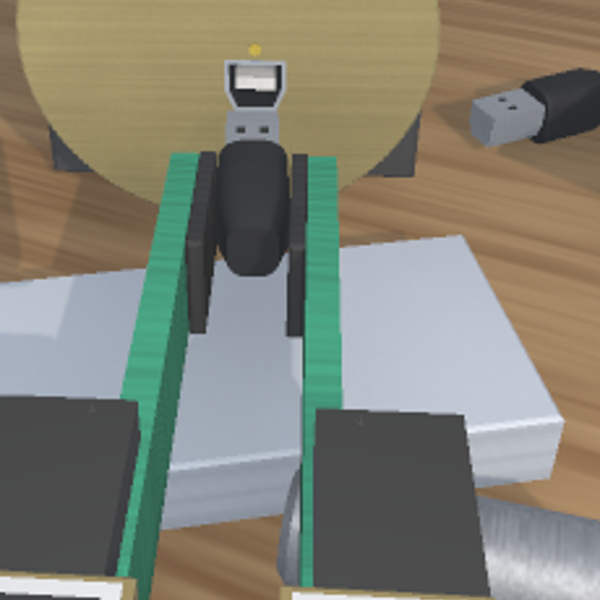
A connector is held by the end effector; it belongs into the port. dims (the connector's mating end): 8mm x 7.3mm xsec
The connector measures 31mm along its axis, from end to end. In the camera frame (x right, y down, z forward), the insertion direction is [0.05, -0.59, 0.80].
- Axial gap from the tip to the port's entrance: 10 mm
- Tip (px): (252, 130)

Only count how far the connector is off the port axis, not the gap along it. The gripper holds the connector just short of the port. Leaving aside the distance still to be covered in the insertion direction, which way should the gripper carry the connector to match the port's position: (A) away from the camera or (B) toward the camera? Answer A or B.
B

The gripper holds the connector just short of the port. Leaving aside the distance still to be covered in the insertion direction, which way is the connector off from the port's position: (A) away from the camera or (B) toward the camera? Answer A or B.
A

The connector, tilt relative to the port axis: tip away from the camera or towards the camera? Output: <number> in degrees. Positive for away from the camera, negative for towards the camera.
0
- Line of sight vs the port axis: 29°
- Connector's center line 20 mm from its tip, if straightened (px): (248, 204)
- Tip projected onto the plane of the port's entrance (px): (254, 97)
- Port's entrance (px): (255, 85)
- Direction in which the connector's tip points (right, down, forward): [0.01, -0.59, 0.81]

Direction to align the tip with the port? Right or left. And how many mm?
0 mm
